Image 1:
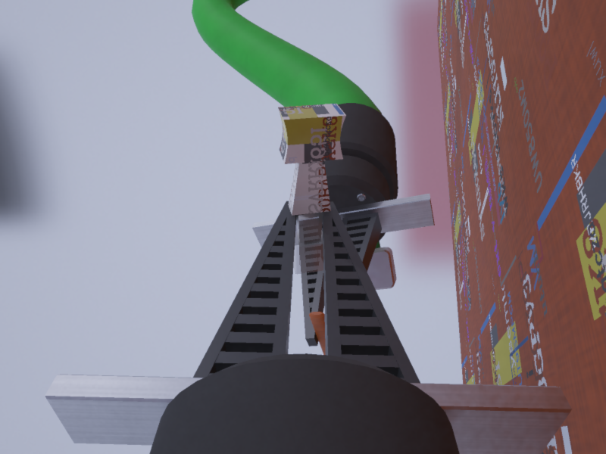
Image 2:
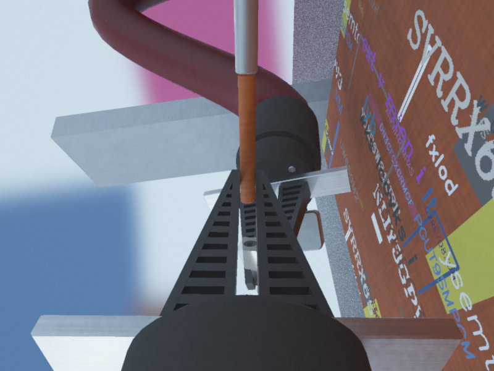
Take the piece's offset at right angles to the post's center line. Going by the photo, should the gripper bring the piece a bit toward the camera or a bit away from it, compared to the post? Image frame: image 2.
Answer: A bit away from the camera, 7.1 mm.

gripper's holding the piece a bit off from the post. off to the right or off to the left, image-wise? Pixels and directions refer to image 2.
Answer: to the right

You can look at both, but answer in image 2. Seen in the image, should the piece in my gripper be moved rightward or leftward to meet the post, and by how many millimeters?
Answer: Leftward, 1.0 mm

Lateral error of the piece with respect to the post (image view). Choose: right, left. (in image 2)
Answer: Right

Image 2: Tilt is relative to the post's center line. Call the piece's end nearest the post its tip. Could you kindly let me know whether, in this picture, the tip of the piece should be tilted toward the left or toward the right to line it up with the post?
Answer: The tip should be tilted toward the right.

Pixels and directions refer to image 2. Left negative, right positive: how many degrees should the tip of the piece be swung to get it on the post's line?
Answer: 17°

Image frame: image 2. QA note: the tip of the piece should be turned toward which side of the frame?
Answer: Right
